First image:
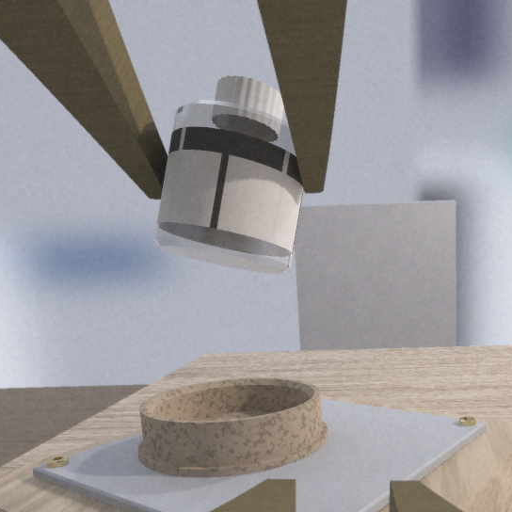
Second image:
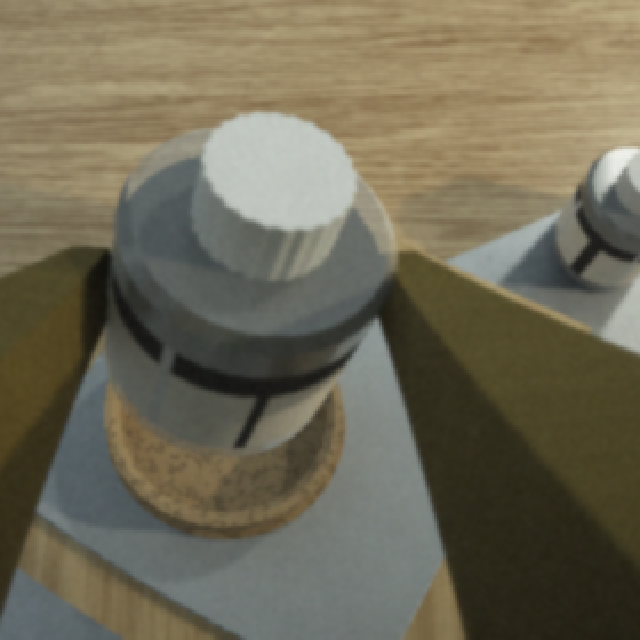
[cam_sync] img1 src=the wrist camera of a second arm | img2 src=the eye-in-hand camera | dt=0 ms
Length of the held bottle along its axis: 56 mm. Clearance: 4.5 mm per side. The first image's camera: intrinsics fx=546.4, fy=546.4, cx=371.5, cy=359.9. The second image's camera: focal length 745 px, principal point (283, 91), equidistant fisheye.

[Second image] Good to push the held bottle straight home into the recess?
Not yet. Tilt the held bottle's rear end 11° to the left and 10° toward the bottom of the picture, pivoting on its leading end. Then slide it straight in.
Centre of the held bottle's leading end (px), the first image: (223, 260)
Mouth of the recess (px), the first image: (233, 396)
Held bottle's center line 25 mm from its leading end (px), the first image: (235, 186)
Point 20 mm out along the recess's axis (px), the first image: (228, 340)
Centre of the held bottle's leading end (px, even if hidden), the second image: (216, 356)
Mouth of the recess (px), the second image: (222, 409)
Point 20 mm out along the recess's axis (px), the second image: (219, 388)
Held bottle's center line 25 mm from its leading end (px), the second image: (239, 289)
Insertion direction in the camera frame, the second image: [-0.03, 0.63, 0.78]
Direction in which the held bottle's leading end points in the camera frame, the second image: [-0.23, 0.74, 0.64]
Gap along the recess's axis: 47 mm
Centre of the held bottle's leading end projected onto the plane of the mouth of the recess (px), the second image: (225, 414)
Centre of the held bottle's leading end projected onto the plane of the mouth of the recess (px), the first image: (234, 397)

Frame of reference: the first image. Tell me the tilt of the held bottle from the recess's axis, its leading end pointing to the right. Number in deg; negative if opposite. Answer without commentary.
-14
